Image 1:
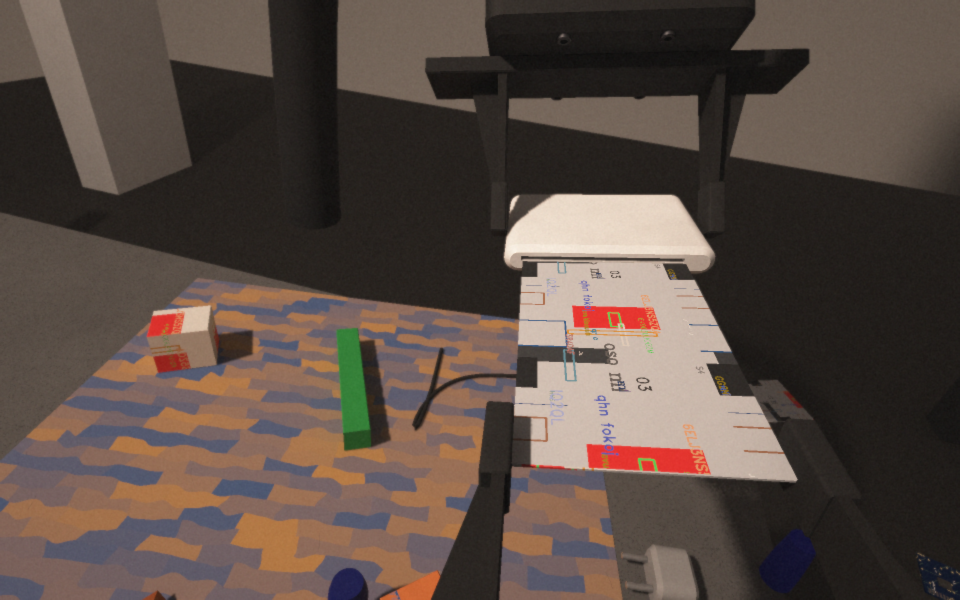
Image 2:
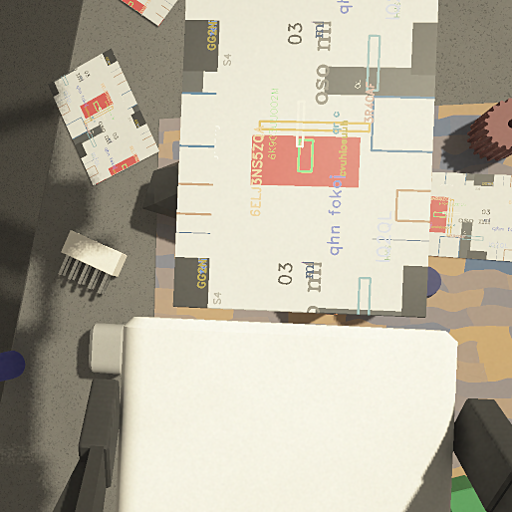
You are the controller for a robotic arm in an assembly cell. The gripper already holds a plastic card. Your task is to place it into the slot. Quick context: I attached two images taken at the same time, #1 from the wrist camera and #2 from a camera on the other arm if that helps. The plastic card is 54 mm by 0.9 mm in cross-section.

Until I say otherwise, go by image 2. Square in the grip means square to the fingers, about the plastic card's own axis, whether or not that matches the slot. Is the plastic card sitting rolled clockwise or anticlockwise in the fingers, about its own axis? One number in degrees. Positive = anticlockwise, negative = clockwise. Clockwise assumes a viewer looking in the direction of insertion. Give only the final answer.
1
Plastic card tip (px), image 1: [602, 263]
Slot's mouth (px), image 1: [601, 259]
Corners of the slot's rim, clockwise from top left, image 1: [523, 256], [682, 258], [682, 263], [523, 260]
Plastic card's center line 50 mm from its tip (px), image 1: [624, 356]
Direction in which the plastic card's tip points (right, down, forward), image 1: [0.10, -0.54, 0.84]
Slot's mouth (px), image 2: [297, 324]
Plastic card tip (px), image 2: [297, 312]
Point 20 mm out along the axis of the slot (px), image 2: [301, 232]
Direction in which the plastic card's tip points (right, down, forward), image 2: [-0.04, 1.00, -0.01]
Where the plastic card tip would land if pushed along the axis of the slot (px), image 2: [296, 324]
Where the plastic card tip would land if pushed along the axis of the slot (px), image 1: [602, 259]
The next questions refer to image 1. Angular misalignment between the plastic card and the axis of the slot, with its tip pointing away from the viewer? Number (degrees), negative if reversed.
0
